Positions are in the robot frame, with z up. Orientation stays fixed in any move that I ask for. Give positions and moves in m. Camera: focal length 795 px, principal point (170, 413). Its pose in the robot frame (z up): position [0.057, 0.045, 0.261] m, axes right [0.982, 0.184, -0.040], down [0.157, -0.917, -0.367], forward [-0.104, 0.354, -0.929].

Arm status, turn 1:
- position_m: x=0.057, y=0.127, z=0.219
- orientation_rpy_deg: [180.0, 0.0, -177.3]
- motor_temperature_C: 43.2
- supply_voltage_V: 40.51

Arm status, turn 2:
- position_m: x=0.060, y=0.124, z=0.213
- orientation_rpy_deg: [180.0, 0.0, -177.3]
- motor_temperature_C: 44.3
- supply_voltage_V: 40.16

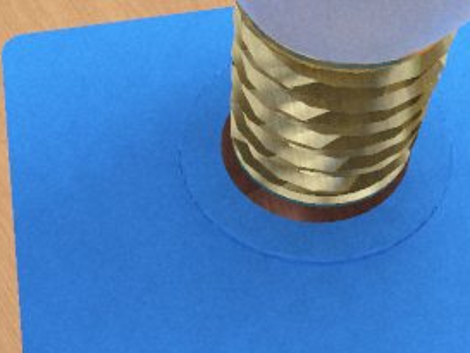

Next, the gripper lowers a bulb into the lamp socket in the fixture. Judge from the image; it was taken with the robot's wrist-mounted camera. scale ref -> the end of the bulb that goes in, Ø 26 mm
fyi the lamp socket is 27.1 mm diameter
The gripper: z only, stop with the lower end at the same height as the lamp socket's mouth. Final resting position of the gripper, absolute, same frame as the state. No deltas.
x=0.060, y=0.124, z=0.210
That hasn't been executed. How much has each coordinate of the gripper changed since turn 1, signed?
x=0.003, y=-0.003, z=-0.006
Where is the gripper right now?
x=0.060, y=0.124, z=0.213
